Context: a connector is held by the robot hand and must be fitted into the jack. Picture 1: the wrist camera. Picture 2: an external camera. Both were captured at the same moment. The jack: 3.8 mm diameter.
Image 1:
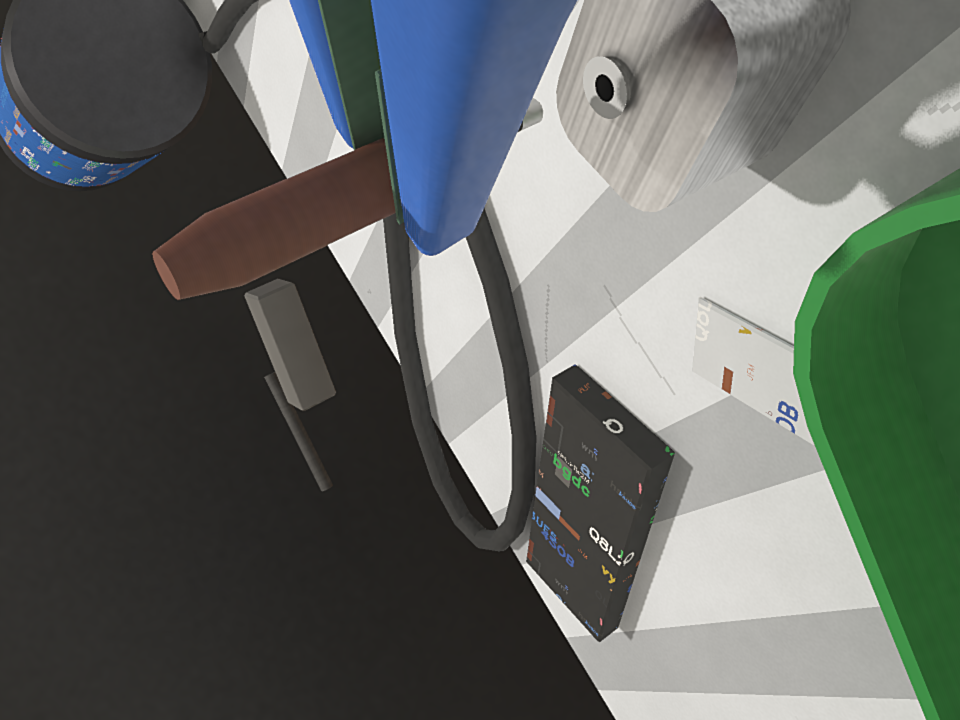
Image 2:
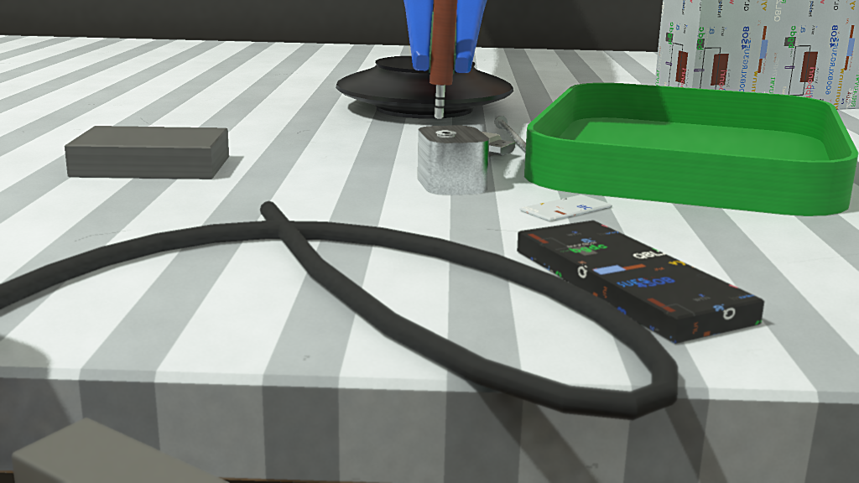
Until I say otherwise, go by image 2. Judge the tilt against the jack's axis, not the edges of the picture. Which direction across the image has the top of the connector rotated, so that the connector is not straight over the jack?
Right
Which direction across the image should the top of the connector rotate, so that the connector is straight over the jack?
Left
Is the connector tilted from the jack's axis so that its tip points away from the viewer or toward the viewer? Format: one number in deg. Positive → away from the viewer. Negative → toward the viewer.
0
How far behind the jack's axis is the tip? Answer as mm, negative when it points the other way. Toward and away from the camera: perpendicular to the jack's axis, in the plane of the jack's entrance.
-5.5
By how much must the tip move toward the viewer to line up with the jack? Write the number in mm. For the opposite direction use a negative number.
-5.5
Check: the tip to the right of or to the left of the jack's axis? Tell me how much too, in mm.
Left, 3.1 mm
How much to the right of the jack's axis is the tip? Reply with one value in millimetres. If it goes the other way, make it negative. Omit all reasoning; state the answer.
-3.1
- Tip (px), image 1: [537, 109]
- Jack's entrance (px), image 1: [604, 88]
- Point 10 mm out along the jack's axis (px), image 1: [548, 110]
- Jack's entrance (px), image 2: [446, 132]
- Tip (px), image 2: [438, 118]
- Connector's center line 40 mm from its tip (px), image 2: [444, 16]
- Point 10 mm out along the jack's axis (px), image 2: [446, 108]
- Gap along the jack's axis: 7.1 mm
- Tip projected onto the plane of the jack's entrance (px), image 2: [438, 135]
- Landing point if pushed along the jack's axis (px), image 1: [575, 93]
